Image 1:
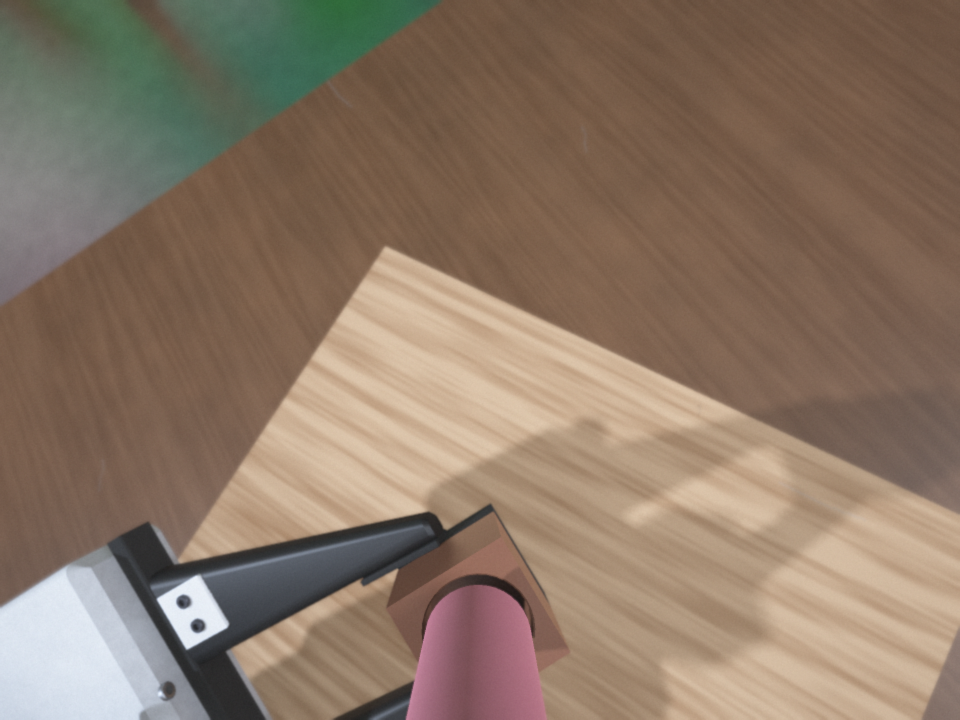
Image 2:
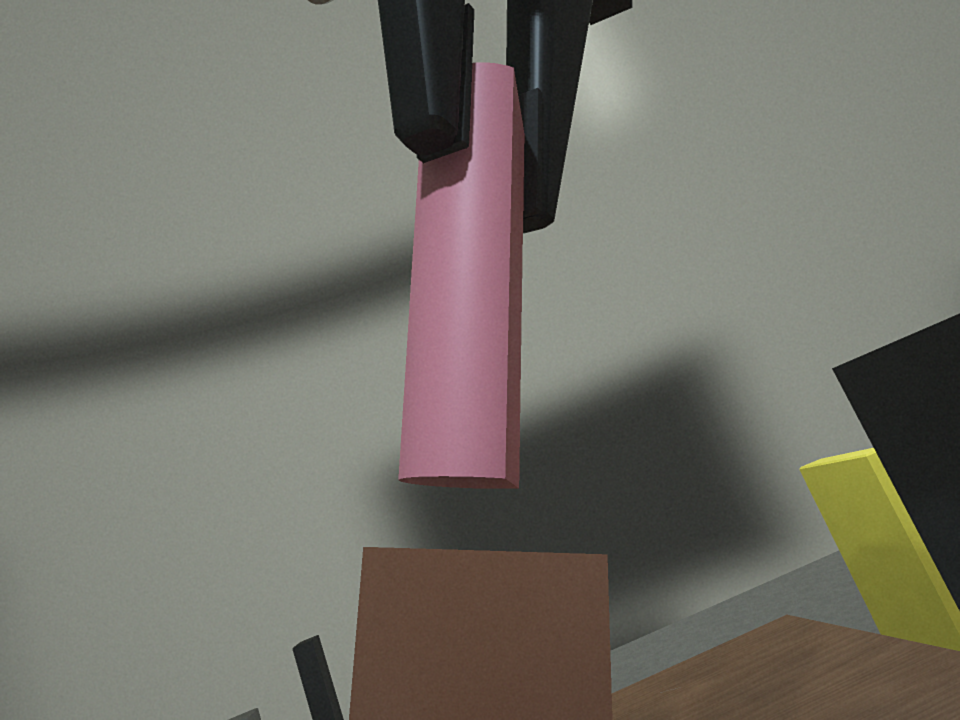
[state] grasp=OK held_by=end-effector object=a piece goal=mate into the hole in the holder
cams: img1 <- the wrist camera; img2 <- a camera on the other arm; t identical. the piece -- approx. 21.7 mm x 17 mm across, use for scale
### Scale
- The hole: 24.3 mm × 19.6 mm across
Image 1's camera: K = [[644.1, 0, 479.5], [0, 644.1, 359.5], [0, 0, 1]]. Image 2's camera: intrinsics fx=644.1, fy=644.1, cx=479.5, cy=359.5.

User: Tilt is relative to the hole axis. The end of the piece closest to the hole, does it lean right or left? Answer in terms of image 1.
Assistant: It leans right.
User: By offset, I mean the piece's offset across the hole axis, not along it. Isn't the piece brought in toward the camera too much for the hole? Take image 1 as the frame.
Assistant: Yes
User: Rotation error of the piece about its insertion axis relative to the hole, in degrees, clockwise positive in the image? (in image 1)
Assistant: +9
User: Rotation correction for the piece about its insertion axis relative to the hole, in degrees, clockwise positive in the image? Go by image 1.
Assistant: -9
